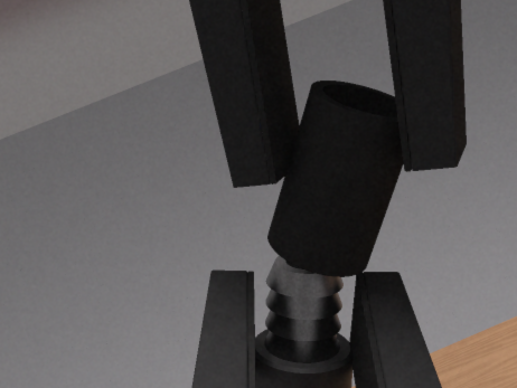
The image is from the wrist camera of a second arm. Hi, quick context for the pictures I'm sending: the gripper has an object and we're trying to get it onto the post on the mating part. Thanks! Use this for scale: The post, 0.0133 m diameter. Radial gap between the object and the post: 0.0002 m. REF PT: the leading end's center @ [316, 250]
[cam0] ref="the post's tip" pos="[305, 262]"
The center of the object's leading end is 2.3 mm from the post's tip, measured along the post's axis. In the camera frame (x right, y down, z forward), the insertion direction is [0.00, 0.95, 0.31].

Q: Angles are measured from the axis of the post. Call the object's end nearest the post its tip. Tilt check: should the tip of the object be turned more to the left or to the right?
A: right
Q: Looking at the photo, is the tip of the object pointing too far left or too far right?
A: It's pointing too far left.
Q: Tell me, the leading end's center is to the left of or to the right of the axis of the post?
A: right
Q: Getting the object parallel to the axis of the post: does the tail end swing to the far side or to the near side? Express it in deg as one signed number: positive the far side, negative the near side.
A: 5
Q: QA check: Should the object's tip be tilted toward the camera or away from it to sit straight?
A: The tip should be tilted 5° toward the camera.
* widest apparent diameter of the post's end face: 61 px
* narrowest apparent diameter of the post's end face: 22 px
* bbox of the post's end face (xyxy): [275, 251, 335, 273]
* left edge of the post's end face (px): [275, 260]
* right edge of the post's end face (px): [335, 263]
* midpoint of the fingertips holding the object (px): [350, 165]
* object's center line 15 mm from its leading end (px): [342, 170]
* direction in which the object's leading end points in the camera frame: [-0.22, 0.88, 0.41]
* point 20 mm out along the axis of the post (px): [309, 148]
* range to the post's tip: 14.2 cm
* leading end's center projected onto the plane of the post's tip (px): [316, 262]
